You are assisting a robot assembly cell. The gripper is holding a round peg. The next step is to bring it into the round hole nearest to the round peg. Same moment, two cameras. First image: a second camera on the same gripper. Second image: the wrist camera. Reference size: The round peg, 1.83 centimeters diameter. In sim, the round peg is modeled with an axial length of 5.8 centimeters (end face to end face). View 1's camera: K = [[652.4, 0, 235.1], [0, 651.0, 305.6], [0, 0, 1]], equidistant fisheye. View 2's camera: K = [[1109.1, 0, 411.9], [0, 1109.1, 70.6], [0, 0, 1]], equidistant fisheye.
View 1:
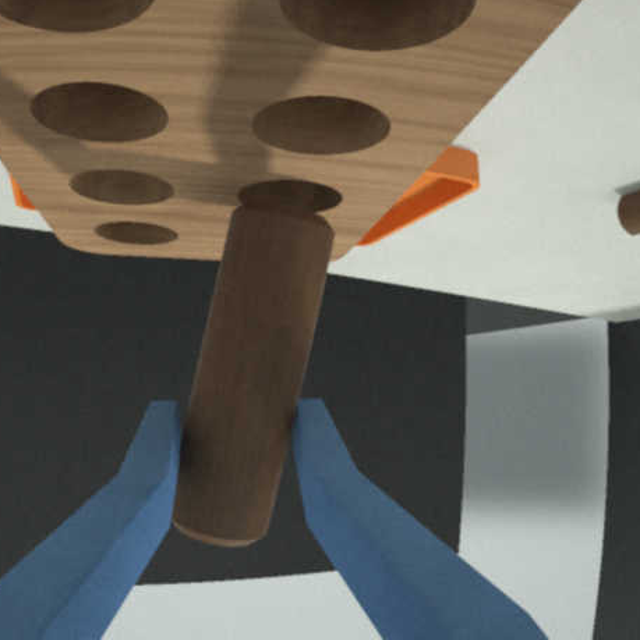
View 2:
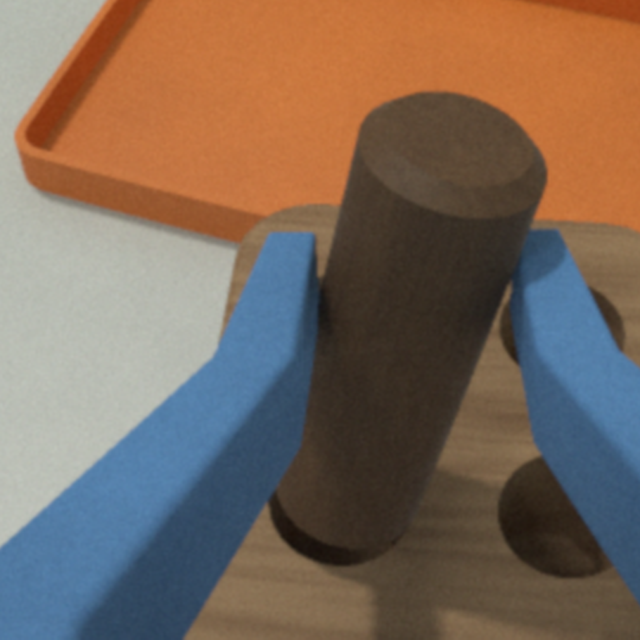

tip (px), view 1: (286, 211)
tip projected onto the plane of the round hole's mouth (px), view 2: (345, 505)
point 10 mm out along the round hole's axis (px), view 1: (288, 253)
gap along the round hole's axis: 3 mm
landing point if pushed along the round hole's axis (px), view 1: (286, 196)
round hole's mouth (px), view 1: (289, 198)
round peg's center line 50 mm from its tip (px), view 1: (223, 489)
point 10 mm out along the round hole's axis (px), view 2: (340, 466)
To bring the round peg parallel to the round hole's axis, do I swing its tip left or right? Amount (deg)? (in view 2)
right, 10 deg
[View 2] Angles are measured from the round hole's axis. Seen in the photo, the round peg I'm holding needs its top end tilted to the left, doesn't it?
Yes
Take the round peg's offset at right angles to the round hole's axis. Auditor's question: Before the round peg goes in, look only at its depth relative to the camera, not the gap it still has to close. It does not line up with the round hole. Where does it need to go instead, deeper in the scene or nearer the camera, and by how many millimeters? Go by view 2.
Deeper in the scene, 1 mm
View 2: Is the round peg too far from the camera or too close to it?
Too close to the camera, by 1 mm.
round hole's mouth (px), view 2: (340, 500)
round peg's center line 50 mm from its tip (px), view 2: (439, 200)
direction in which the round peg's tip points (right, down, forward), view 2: [-0.22, 0.82, 0.53]
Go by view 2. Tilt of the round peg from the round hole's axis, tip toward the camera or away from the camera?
toward
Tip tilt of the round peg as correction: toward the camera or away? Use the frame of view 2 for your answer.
As correction, the tip should be tilted 9° away from the camera.
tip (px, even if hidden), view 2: (345, 496)
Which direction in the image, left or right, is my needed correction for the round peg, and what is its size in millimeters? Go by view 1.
Right, 1 mm
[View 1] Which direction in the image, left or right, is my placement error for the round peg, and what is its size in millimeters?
Left, 1 mm
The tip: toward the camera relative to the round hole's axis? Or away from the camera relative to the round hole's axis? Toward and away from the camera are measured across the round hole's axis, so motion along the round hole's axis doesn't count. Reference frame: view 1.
toward
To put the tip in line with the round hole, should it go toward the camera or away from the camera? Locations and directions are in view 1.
away
